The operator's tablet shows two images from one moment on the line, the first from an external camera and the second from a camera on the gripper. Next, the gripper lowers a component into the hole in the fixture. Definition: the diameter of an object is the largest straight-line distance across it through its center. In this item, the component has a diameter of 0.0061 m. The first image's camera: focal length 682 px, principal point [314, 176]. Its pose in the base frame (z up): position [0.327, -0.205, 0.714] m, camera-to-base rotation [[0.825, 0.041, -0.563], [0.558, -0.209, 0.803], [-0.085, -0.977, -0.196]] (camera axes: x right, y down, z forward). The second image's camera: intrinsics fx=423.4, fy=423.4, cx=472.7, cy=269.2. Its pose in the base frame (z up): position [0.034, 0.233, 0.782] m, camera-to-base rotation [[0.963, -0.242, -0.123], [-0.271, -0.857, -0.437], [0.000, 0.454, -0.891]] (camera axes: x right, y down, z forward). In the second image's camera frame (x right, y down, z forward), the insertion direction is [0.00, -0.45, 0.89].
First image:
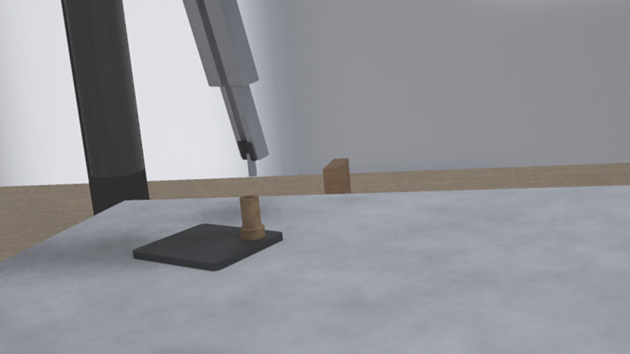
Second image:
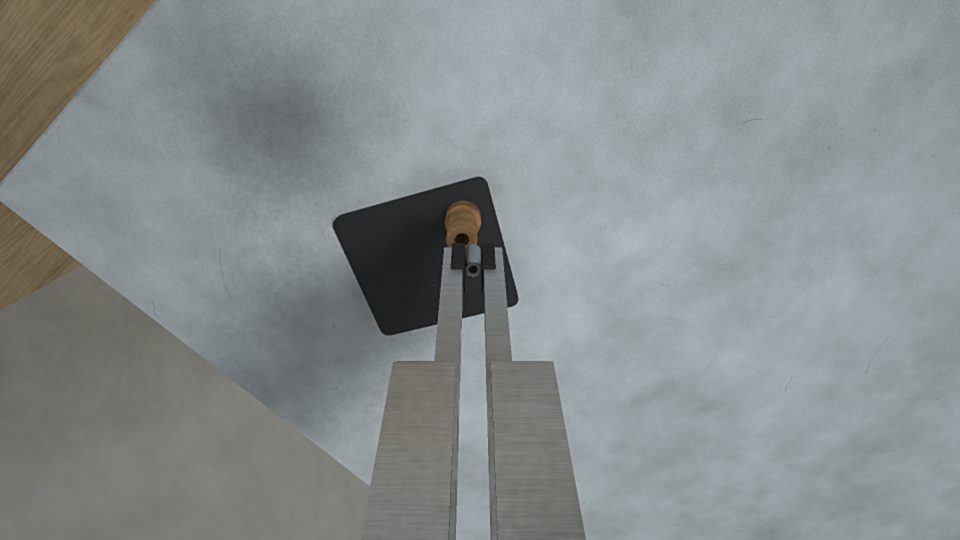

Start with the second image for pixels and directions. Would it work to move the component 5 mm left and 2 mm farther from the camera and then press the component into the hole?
Yes. It's already straight, so go ahead.

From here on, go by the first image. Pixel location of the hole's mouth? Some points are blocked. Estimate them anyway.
[249, 197]

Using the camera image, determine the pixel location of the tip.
[253, 175]

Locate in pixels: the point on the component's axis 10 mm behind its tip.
[251, 162]

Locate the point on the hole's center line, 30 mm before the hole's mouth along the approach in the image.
[244, 156]

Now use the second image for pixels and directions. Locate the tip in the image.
[473, 251]

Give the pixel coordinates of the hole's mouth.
[461, 240]

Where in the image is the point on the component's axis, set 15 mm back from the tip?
[473, 267]

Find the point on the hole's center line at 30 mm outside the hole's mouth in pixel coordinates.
[460, 270]

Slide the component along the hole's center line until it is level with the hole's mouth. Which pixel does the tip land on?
[473, 236]

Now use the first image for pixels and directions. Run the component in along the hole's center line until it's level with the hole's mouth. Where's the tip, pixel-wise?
[255, 197]
